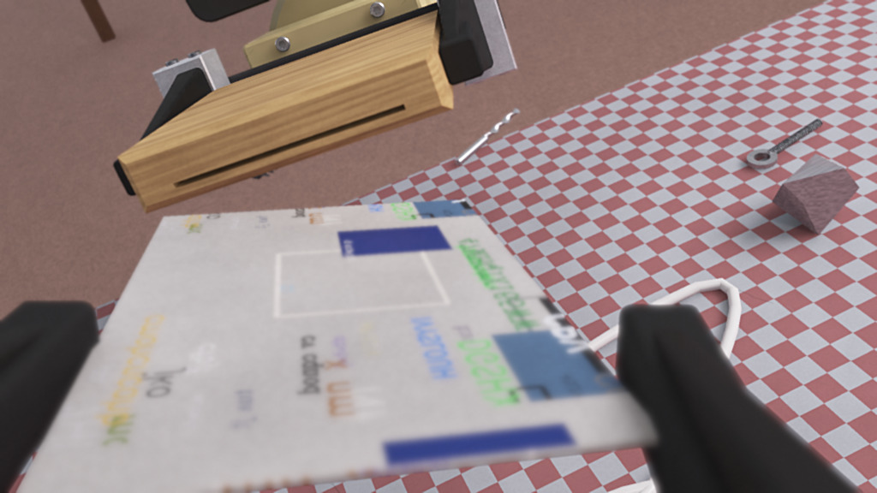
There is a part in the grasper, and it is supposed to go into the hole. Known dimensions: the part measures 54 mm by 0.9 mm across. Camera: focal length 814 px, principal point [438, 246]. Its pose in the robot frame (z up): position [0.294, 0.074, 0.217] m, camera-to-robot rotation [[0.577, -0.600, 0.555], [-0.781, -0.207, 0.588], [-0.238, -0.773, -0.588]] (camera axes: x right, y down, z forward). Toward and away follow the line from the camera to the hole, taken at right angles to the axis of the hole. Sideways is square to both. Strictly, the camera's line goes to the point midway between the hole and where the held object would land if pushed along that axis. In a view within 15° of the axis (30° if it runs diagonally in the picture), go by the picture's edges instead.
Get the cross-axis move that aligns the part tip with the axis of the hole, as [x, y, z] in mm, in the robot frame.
[-5.3, 9.0, 5.8]
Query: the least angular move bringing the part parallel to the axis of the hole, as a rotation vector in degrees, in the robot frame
[-2, -3, -11]
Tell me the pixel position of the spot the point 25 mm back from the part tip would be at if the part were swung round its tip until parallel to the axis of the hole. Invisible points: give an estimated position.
[293, 262]
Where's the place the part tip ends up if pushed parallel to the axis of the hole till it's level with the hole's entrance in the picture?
[341, 162]
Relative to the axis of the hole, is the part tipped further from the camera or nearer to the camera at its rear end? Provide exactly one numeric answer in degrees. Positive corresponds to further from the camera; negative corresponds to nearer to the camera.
-9
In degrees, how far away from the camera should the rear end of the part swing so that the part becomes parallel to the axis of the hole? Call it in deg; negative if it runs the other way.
9
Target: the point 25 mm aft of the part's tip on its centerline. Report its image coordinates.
[324, 251]
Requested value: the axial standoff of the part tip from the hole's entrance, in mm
32
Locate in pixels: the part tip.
[318, 209]
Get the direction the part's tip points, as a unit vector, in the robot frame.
[0.60, 0.75, -0.28]
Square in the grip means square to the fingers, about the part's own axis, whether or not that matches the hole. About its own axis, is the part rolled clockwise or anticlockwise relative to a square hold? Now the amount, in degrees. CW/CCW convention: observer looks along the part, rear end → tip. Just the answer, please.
0 deg
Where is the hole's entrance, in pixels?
[287, 147]
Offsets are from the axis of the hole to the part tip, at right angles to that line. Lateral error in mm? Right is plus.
12 mm
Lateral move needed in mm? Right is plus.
-12 mm
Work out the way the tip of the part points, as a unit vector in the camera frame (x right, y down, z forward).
[-0.18, -0.30, 0.94]
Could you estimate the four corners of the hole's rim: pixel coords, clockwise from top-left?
[177, 181], [399, 105], [401, 111], [179, 187]
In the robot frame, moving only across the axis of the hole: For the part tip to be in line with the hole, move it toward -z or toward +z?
+z
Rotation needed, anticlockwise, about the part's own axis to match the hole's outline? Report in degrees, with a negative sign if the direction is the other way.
19
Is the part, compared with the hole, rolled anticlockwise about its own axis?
No
